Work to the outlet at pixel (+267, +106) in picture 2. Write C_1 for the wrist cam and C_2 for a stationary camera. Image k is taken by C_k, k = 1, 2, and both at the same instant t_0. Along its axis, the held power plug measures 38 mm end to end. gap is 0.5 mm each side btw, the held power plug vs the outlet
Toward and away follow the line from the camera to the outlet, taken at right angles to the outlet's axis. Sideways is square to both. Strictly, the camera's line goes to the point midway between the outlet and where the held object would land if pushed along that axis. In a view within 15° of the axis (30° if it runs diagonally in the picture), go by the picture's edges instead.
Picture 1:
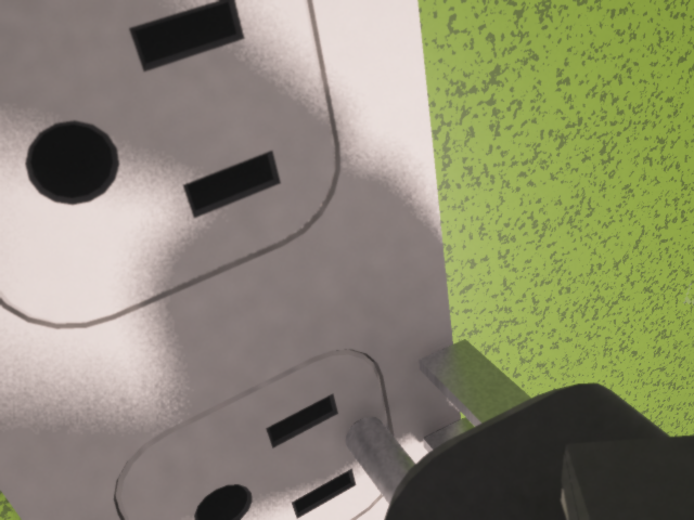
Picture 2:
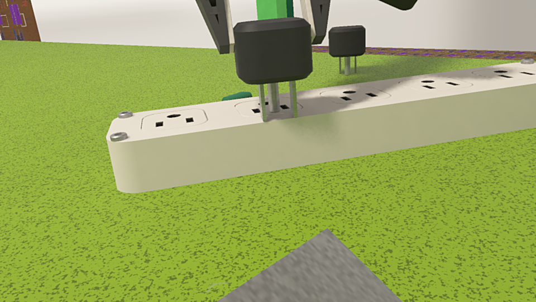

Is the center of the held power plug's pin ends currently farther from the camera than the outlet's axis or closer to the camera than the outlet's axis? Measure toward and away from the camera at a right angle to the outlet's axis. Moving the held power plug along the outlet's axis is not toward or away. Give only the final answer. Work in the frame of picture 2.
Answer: closer
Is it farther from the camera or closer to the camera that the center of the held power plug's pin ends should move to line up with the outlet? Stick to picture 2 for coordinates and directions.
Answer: farther
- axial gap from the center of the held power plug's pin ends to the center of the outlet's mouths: 0.1 mm
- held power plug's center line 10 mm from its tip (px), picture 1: (455, 467)
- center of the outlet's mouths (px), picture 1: (273, 481)
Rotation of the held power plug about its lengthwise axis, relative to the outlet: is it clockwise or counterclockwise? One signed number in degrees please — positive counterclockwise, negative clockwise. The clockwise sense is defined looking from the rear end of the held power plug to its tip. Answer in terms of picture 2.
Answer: -4.6
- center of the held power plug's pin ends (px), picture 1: (405, 410)
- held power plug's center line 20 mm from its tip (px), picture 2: (273, 66)
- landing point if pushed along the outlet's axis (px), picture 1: (404, 409)
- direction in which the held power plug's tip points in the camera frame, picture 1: [-0.47, -0.45, 0.76]
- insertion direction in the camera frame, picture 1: [-0.47, -0.45, 0.76]
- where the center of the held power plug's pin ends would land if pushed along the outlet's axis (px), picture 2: (277, 115)
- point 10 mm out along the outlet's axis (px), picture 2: (265, 84)
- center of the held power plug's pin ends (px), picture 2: (277, 114)
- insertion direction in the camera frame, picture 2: [0.08, 0.94, 0.34]
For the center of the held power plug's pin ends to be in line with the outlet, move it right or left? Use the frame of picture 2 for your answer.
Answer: left
